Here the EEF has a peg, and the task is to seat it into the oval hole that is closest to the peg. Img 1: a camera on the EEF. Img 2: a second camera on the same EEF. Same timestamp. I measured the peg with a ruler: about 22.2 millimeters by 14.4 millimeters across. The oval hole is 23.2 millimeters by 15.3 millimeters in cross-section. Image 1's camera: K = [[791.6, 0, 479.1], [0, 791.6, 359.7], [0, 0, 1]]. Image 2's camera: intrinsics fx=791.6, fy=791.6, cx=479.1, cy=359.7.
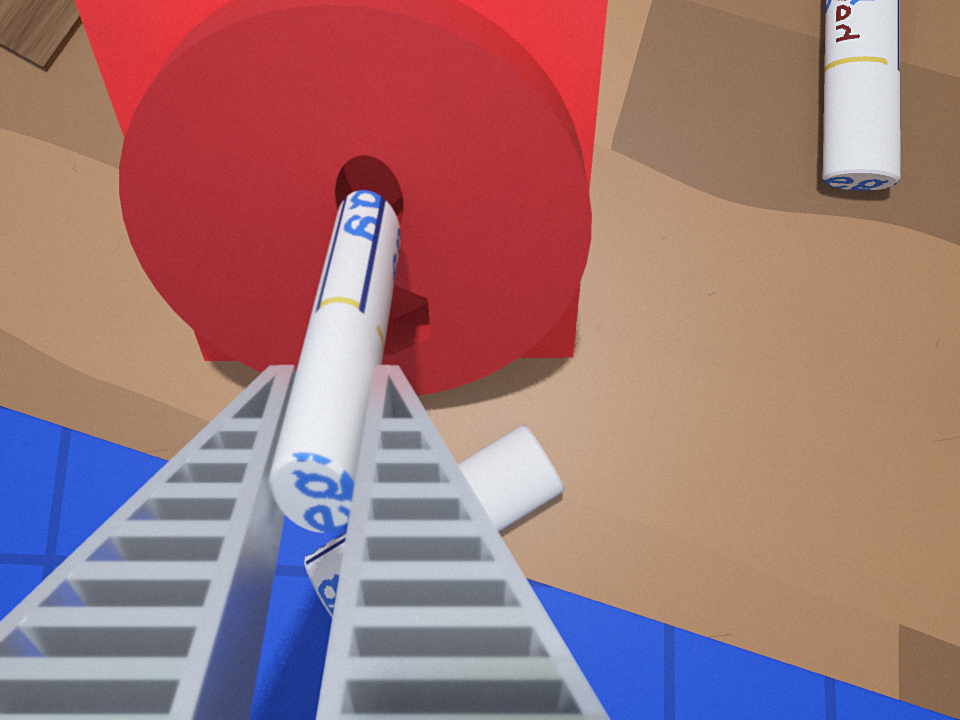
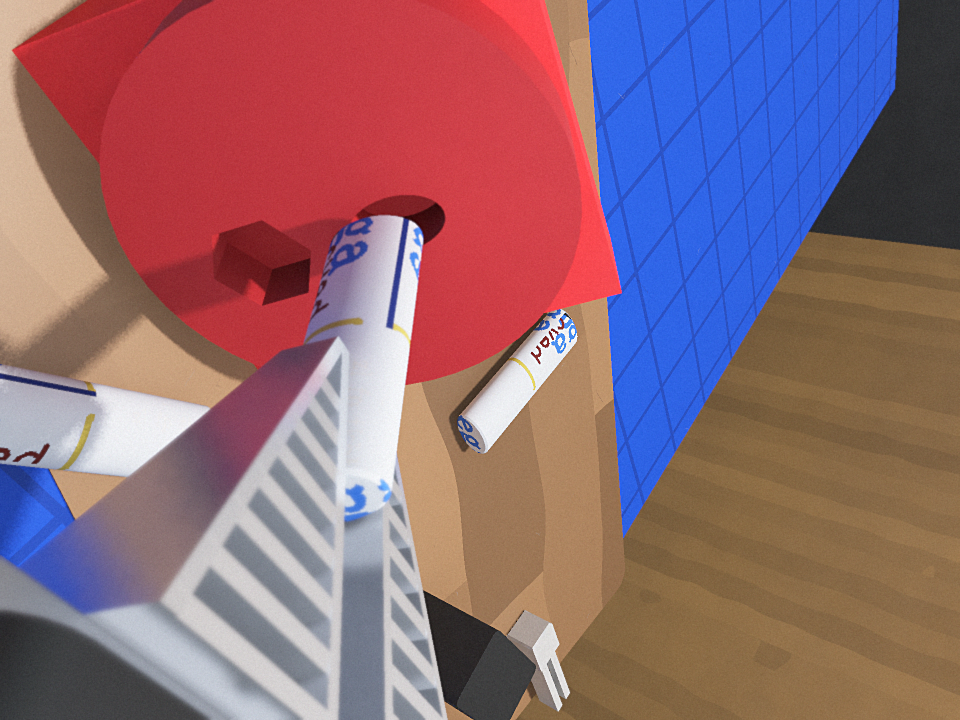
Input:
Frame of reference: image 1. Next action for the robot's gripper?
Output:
Move the peg 1.0 mm left and 4.6 mm to the near side. Then slide it straight in.
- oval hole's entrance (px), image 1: (369,201)
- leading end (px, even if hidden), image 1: (369,230)
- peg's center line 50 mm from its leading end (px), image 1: (335,395)
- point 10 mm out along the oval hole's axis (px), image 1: (364,226)
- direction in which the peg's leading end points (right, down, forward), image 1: [0.03, -0.71, 0.70]
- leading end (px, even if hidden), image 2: (376,241)
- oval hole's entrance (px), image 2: (397,225)
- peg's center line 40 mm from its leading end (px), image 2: (352,362)
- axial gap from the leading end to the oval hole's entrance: 4.6 mm
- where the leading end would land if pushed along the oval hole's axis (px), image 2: (378,230)
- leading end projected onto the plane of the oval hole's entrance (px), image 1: (371,218)

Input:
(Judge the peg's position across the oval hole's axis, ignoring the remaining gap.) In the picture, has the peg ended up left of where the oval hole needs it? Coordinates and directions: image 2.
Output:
Yes

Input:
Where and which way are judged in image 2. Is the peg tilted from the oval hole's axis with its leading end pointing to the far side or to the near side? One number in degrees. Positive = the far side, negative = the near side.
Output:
1
